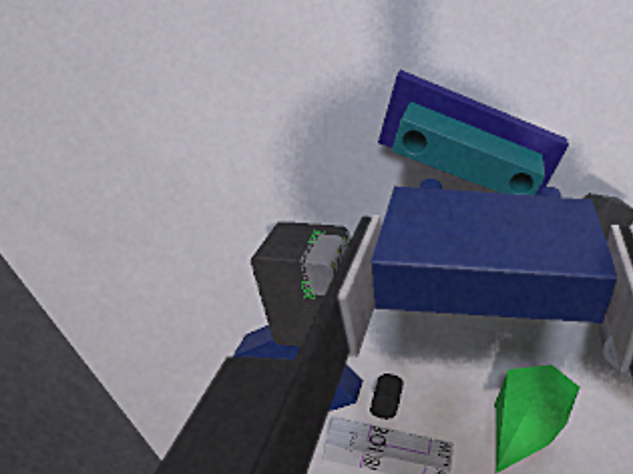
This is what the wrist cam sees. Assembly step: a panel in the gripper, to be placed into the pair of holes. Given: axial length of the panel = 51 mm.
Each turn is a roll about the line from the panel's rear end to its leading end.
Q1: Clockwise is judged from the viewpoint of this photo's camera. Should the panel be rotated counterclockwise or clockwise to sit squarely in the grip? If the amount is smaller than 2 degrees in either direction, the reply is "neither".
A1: counterclockwise
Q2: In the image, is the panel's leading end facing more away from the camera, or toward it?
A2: away
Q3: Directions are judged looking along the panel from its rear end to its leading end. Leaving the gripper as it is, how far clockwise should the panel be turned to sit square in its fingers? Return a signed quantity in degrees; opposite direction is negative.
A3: -3
